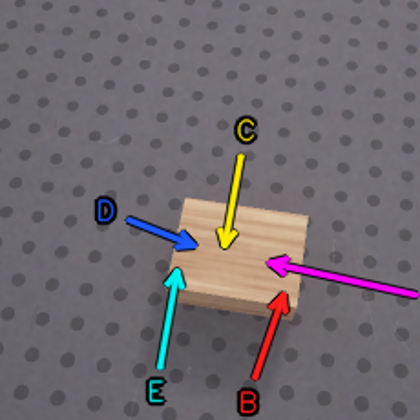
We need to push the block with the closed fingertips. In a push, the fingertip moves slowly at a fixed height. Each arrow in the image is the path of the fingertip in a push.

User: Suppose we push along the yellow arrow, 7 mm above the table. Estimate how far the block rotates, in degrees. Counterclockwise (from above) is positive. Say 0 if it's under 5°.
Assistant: 14
